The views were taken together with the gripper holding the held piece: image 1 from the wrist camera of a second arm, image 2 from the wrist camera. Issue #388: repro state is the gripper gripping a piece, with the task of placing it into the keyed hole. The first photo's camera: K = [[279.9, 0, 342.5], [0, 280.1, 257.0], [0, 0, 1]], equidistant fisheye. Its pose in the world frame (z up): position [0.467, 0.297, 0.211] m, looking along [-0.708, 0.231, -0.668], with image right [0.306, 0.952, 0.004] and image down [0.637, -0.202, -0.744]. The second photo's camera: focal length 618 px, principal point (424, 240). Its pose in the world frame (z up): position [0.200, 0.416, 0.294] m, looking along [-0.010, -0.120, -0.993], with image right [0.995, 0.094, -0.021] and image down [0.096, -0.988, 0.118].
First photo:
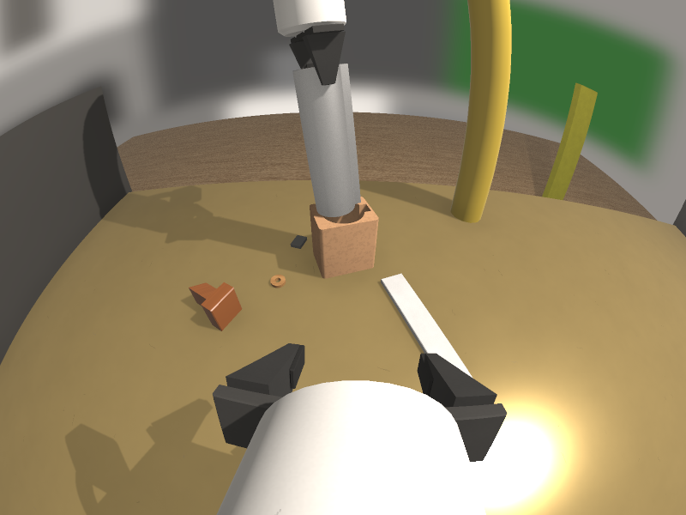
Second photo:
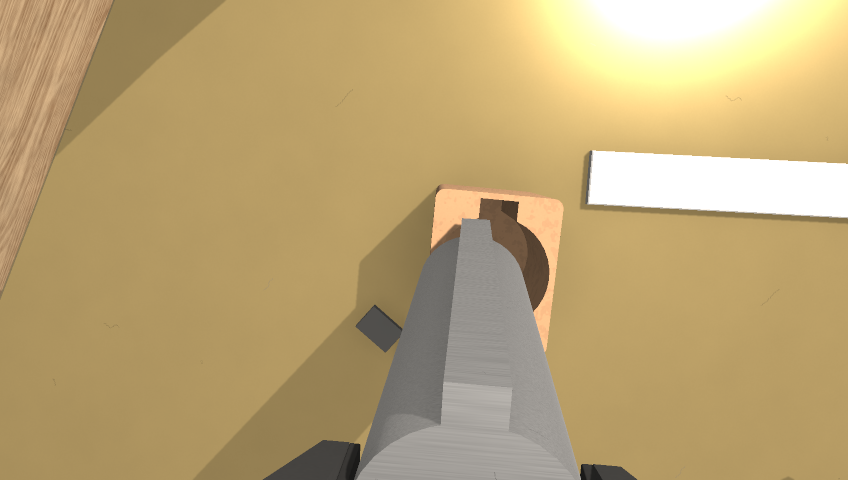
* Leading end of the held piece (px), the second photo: (471, 286)
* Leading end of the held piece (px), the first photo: (335, 206)
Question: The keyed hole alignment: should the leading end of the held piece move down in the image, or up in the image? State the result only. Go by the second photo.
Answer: Up
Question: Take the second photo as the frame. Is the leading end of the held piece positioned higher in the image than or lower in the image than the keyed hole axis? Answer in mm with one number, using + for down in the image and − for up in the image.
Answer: +5
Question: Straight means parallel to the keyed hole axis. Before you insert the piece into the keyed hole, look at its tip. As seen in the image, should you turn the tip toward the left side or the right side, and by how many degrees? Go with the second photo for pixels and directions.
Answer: The left side, 3 degrees
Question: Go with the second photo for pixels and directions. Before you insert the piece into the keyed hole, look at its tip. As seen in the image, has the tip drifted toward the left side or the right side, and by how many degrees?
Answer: The right side, 3 degrees
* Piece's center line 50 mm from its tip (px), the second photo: (470, 331)
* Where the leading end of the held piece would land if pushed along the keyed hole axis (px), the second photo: (470, 285)
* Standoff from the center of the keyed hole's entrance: 2 mm
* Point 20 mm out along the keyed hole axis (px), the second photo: (496, 282)
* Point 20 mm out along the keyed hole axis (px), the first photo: (343, 195)
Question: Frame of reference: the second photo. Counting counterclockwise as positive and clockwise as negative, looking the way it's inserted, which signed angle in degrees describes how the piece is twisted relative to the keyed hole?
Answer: 2°
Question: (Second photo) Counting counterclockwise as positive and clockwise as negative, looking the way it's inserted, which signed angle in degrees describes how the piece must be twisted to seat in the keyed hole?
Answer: -2°
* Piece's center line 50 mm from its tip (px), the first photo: (329, 164)
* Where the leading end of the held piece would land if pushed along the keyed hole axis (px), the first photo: (335, 208)
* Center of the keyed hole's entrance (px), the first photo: (342, 211)
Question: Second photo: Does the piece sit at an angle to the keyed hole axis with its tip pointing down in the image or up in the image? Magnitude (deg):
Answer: Up, 5°
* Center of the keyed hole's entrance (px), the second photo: (491, 273)
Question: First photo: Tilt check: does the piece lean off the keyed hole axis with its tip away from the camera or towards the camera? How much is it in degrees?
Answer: Towards, 1°
